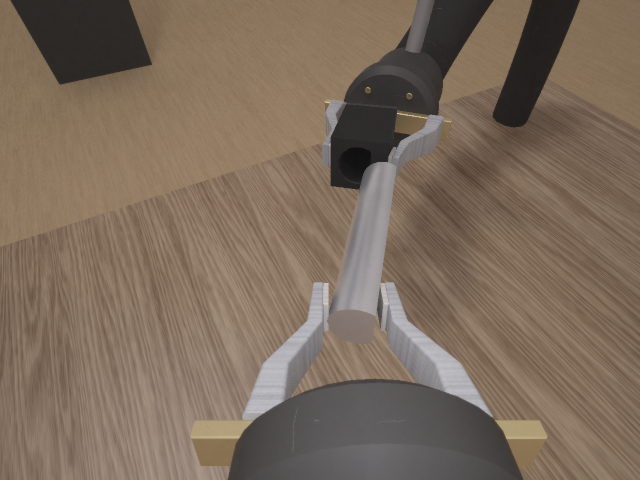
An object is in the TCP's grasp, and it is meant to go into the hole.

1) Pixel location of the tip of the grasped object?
[382, 179]
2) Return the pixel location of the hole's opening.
[358, 166]
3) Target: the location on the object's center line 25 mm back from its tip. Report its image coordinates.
[378, 202]
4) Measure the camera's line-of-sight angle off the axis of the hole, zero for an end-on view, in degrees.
32.7
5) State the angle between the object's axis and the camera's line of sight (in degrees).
34.8
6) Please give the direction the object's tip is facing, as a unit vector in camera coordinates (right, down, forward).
[0.21, -0.69, 0.69]
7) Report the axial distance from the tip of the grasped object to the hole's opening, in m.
0.0114
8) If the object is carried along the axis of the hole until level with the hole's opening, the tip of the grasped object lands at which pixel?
[384, 170]
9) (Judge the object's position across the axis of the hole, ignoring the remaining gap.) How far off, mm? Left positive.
-18.5 mm
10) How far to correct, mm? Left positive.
18.5 mm
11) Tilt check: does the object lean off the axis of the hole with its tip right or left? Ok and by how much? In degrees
1.3° left
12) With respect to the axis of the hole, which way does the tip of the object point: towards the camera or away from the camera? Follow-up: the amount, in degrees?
1.0° towards
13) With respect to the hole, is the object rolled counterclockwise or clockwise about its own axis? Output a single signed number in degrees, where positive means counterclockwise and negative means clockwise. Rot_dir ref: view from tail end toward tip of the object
0.0
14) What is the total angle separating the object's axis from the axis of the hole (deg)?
1.6
